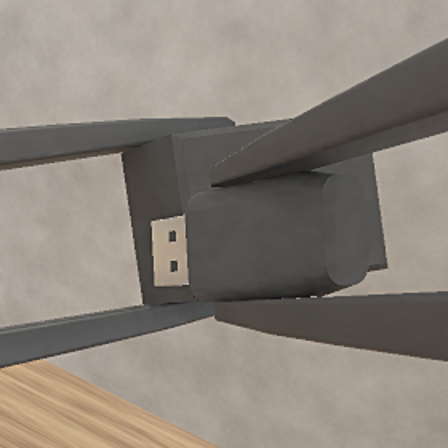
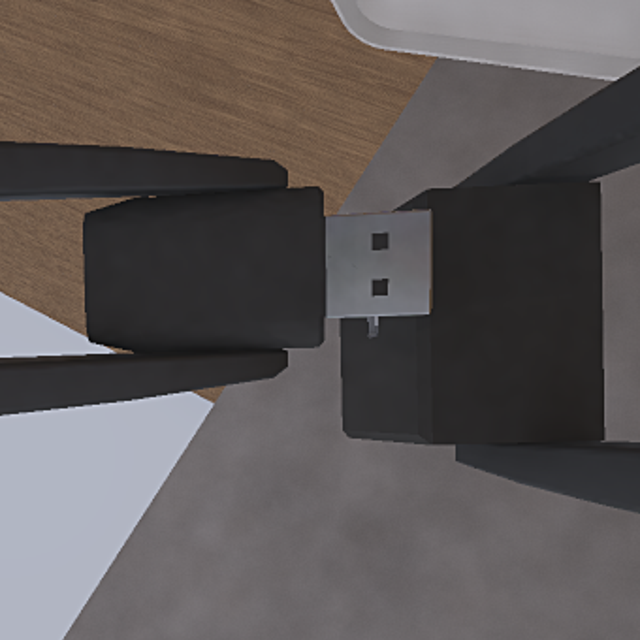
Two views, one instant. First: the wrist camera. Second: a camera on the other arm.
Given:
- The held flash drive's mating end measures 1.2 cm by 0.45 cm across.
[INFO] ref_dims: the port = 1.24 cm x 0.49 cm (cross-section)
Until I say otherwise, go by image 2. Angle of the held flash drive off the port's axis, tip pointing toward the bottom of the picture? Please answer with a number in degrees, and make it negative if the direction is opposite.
0
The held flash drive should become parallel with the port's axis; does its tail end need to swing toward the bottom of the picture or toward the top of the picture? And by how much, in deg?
0°
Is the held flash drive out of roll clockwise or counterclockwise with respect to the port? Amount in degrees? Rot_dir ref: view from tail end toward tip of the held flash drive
clockwise, 6°
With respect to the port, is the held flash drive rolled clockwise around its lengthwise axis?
yes
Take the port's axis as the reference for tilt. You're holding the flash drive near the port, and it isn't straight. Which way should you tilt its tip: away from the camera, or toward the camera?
away
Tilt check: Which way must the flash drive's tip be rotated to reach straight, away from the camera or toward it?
The tip must be rotated 11° away from the camera.
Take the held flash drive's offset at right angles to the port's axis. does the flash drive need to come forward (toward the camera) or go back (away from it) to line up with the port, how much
back, 27 mm
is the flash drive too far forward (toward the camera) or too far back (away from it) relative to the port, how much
too far forward, 27 mm
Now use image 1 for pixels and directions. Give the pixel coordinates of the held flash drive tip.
(162, 253)
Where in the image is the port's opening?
(291, 231)
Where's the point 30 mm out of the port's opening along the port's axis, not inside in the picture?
(409, 212)
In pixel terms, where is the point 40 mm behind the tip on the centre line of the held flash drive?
(344, 229)
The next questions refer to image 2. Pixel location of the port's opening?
(372, 290)
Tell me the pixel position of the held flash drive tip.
(429, 262)
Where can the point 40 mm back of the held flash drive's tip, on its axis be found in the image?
(92, 278)
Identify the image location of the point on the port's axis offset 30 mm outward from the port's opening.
(158, 299)
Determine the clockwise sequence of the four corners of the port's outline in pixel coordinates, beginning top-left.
(366, 249), (375, 244), (377, 333), (368, 336)
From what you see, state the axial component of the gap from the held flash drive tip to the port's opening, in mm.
1 mm
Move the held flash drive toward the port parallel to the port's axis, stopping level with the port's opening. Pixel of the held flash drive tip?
(434, 262)
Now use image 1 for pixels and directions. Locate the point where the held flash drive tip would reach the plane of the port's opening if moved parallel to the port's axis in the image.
(160, 253)
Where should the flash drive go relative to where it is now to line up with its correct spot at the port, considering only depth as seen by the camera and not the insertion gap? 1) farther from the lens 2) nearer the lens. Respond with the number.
1
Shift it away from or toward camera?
Away
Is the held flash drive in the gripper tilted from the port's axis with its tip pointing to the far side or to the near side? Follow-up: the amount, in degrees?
near side, 11°
